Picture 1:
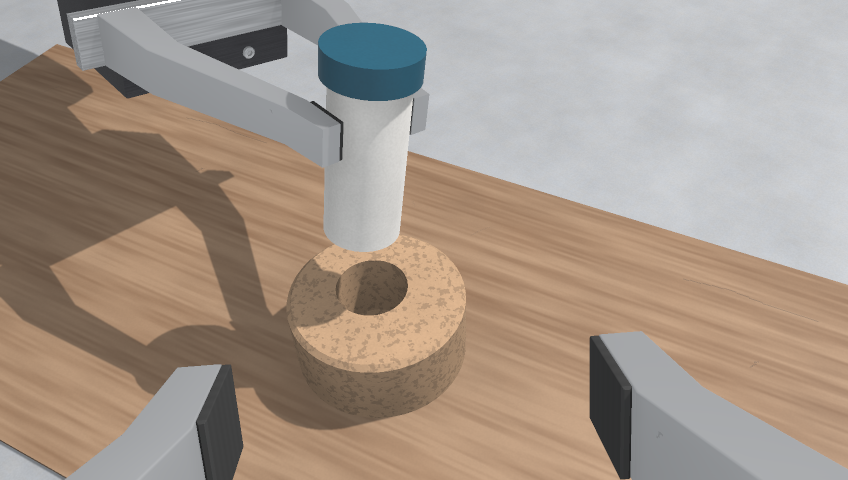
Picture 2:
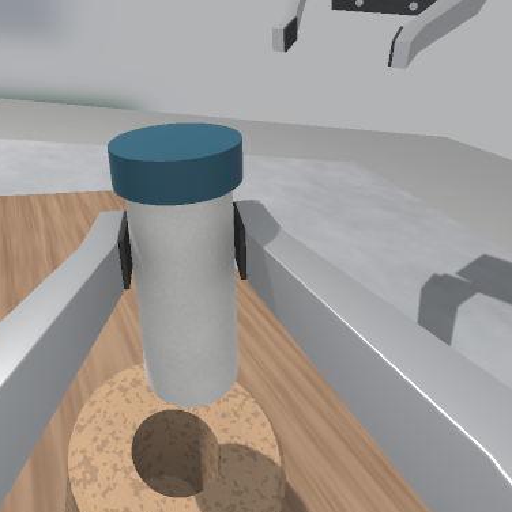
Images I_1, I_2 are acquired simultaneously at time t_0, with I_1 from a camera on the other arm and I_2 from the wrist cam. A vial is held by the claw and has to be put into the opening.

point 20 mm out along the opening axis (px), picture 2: [184, 398]
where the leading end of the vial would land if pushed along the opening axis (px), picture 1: [369, 287]
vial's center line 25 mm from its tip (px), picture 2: [186, 294]
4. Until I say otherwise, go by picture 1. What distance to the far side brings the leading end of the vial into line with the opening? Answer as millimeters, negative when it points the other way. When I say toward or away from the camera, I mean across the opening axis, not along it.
+0.3
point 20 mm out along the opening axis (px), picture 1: [367, 250]
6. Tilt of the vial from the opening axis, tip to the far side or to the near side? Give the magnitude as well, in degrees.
6 deg to the near side
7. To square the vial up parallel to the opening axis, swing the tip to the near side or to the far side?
far side
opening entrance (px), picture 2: [176, 449]
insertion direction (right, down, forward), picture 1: [0.04, 0.69, 0.72]
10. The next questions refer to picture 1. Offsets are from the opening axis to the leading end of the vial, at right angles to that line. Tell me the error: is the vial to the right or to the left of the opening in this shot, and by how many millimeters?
To the left, 0.9 millimeters
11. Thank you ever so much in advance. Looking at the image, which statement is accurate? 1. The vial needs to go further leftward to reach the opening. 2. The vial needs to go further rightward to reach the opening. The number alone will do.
2
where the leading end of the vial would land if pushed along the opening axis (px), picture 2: [179, 450]
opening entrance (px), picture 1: [371, 286]
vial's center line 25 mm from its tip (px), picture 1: [365, 169]
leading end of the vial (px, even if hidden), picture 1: [361, 229]
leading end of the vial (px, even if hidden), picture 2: [192, 368]
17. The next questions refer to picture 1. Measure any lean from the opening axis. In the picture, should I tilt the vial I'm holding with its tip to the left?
No
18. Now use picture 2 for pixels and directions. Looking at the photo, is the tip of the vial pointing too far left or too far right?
It's pointing too far right.
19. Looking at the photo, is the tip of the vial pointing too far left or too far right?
It's pointing too far right.
